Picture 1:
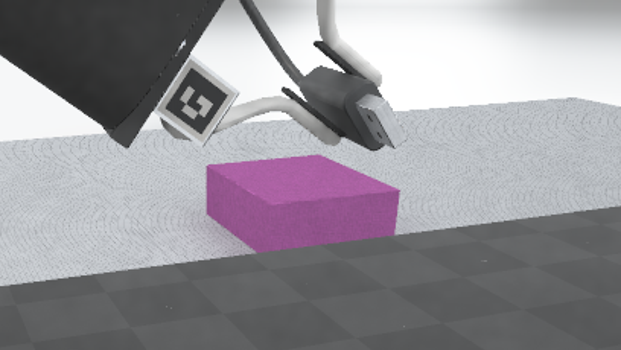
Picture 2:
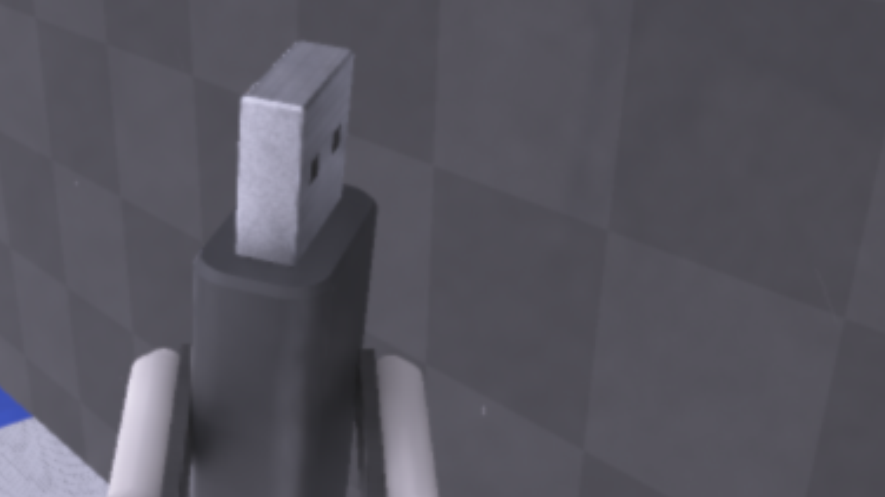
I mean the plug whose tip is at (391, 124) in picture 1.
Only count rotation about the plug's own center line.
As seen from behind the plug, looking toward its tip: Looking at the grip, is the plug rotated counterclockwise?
Yes
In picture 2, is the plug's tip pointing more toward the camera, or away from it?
Toward
